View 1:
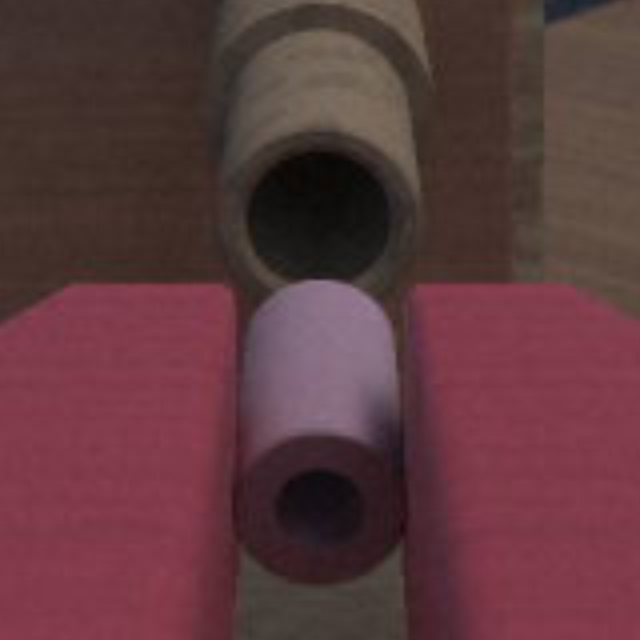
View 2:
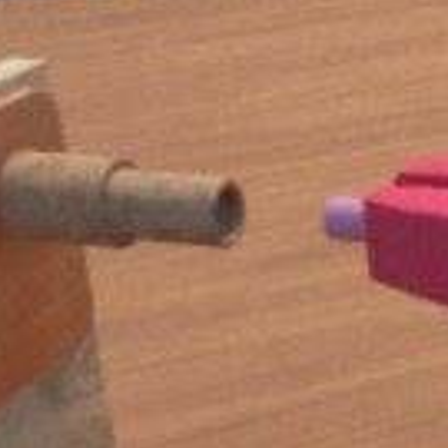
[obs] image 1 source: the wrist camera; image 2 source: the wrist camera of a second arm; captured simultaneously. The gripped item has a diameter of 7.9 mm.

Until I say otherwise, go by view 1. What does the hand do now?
Shift the gripped item 0.6 mm further from the camera. Then push it straight in.
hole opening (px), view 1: (319, 224)
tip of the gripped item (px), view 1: (319, 349)
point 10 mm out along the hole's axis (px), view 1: (318, 282)
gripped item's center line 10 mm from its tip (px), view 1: (319, 432)
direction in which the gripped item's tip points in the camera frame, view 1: [0.00, -0.27, 0.96]
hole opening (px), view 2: (229, 213)
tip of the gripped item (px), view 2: (332, 218)
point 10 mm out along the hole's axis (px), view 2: (277, 217)
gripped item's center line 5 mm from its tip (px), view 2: (356, 220)
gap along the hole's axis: 21.3 mm
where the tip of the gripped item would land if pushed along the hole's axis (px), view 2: (229, 209)
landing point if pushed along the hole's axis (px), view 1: (319, 214)
